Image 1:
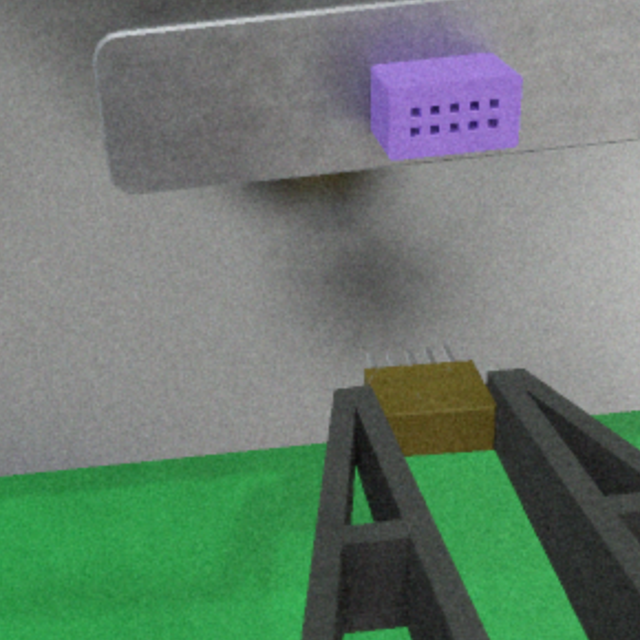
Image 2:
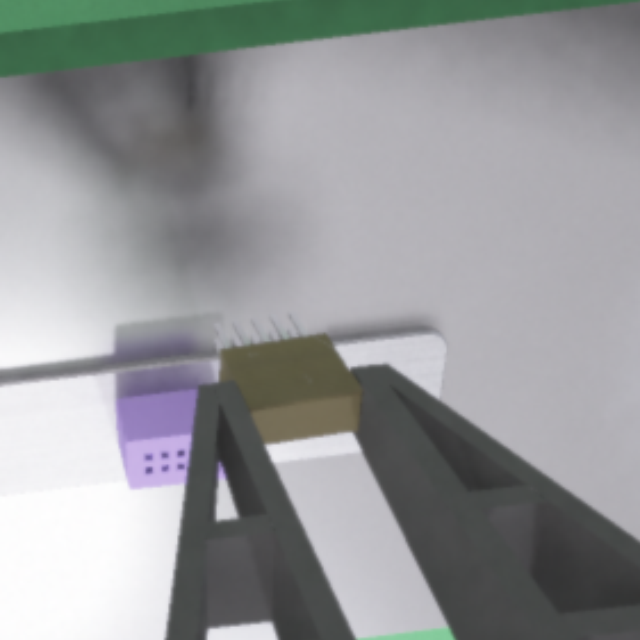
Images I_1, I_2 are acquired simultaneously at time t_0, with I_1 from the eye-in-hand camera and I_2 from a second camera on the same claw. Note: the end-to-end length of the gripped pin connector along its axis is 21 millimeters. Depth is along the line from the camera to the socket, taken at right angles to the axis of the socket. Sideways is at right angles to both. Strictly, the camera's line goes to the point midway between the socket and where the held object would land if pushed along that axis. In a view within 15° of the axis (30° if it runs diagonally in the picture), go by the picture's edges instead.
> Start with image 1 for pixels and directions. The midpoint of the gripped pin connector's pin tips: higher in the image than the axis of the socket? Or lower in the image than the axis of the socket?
Lower
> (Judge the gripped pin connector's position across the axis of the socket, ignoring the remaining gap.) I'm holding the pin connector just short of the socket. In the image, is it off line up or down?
down
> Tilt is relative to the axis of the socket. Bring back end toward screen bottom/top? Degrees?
Toward screen bottom, 3°
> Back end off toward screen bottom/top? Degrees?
Toward screen top, 3°
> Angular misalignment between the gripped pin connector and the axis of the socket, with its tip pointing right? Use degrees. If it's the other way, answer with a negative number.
+4
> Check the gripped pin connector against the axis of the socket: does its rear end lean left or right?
Left
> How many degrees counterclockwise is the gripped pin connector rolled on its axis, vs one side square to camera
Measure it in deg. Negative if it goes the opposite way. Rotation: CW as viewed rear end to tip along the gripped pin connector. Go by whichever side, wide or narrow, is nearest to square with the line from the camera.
-19
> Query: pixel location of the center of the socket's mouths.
(454, 118)
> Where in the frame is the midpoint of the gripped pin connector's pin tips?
(407, 359)
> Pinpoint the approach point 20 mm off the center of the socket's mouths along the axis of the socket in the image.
(500, 168)
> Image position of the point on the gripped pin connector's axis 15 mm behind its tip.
(428, 410)
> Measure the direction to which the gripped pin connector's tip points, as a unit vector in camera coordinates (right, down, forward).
[0.02, -0.47, 0.88]
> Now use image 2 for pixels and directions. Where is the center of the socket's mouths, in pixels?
(181, 460)
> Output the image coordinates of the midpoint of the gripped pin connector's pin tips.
(253, 327)
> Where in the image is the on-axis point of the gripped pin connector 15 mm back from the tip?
(289, 392)
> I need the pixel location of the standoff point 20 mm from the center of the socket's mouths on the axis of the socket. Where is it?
(207, 542)
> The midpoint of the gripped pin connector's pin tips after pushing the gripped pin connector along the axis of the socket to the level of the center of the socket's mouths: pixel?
(234, 289)
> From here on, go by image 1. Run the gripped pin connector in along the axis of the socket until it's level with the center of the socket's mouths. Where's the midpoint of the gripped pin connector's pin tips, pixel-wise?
(390, 323)
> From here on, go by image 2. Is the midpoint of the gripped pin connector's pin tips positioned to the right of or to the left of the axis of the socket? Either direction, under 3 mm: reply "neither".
Right
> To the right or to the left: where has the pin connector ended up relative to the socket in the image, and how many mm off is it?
To the right, 16 mm
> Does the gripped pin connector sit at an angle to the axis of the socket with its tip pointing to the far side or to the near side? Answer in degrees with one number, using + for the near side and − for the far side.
+5
